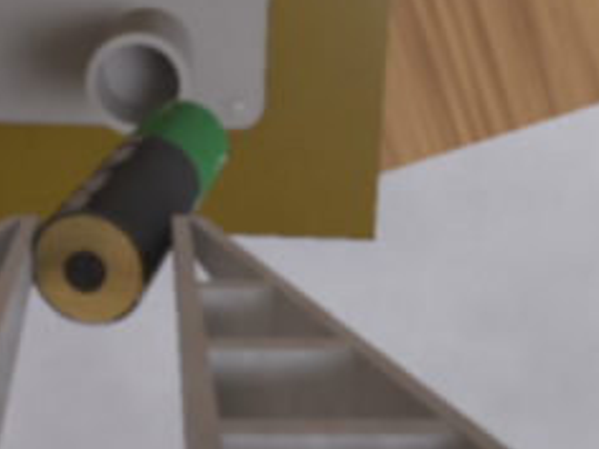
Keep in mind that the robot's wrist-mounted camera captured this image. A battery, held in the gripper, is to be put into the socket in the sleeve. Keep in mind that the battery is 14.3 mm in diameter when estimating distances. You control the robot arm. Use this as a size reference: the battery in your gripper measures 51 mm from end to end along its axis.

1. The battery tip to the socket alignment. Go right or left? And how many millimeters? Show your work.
Tip at (183, 142), socket at (138, 85)
Gap along the axis ≈ 37.2 mm
Pushed straight in, it lands at (188, 85)
Its miss has a component of 50.6 px right
Scale that way ≈ 5.05 px/mm
Offset = 50.6 / 5.05 = 10.0 mm
Answer: left, 10.0 mm

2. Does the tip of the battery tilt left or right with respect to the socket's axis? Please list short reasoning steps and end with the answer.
Tip at (183, 142)
50 mm back along its center line: (86, 269)
If it were straight, that would be at (171, 277)
The difference has a component of 85.0 px left
At about 8.86 px/mm, that's 85.0 / 8.86 = 9.6 mm
Its tail end leans asin(9.6 / 50) = 11° that way, so its tip points right
Answer: right

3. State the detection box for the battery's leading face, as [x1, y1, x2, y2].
[140, 99, 227, 184]

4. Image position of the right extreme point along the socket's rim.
(180, 85)

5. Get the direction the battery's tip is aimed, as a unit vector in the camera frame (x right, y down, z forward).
[0.26, -0.20, 0.95]

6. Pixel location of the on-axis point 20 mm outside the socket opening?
(130, 112)

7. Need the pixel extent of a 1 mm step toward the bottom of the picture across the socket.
4.9

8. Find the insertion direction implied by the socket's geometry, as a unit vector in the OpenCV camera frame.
[0.07, -0.21, 0.98]

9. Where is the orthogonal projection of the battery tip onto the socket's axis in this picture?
(121, 141)

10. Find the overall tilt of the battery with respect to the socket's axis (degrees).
11°

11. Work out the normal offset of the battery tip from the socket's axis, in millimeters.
10.0 mm
